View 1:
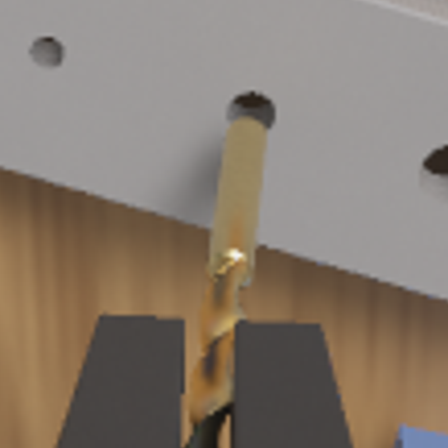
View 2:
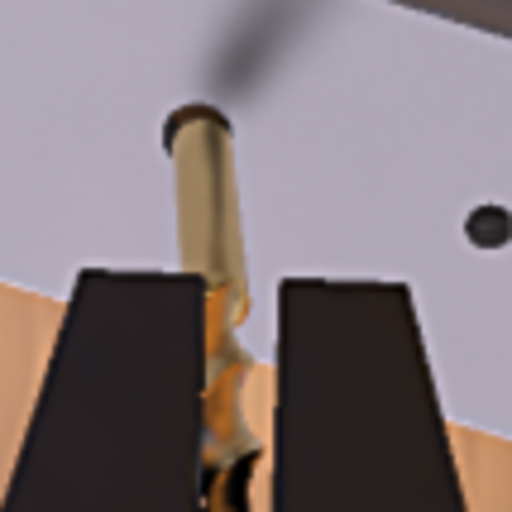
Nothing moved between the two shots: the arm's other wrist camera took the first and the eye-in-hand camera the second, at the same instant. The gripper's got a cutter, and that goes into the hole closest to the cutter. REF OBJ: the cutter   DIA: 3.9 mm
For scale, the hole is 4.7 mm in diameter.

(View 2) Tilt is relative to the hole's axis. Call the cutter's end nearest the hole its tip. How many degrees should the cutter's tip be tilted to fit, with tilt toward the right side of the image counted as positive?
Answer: 3°
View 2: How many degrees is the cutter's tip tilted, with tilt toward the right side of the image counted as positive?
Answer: -3°
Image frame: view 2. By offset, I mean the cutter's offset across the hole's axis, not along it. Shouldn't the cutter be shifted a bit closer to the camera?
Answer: No
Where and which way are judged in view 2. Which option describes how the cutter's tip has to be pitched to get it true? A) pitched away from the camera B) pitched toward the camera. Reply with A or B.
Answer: B
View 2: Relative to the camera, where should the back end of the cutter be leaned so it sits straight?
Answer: Away from the camera
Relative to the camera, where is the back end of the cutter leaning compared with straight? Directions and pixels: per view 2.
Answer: Toward the camera
